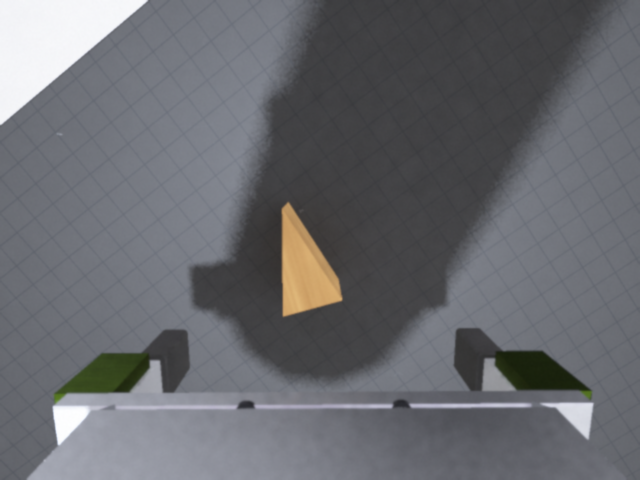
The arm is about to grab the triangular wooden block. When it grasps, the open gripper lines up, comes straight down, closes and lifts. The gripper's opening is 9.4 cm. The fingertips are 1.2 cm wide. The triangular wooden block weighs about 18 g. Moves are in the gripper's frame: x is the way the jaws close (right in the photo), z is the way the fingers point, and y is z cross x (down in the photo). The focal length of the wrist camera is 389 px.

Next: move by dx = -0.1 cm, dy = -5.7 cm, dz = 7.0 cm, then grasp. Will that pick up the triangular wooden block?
No.

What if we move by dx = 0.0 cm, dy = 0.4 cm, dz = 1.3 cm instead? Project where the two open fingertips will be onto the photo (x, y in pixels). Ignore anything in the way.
[201, 344] and [441, 343]

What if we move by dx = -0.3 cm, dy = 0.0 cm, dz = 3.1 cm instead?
[205, 317] and [423, 316]
